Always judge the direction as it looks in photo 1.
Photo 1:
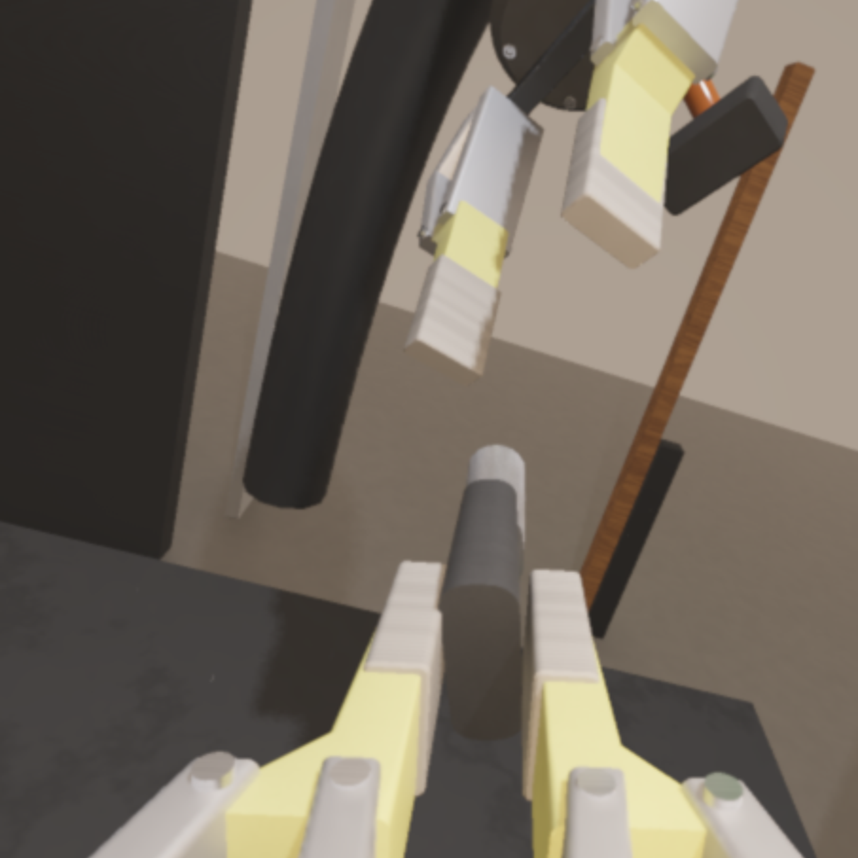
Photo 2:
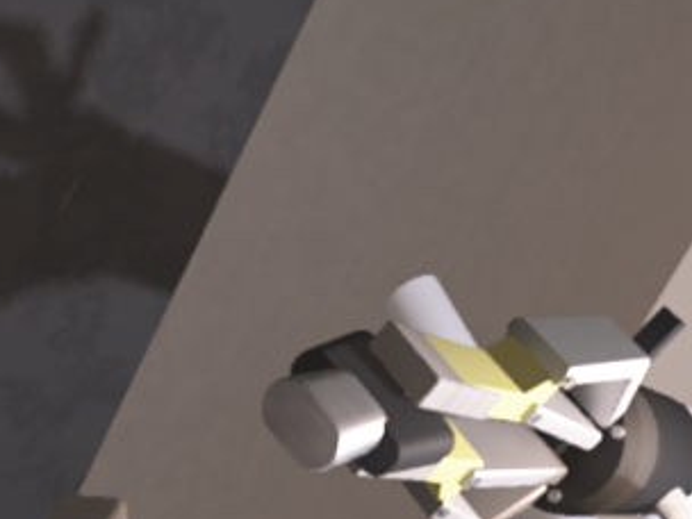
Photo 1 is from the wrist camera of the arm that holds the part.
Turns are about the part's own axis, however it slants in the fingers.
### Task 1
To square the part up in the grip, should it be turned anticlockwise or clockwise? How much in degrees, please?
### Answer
clockwise, 5.5 degrees
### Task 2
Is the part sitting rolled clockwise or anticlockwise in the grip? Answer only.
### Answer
anticlockwise
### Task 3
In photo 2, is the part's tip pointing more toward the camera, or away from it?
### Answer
toward
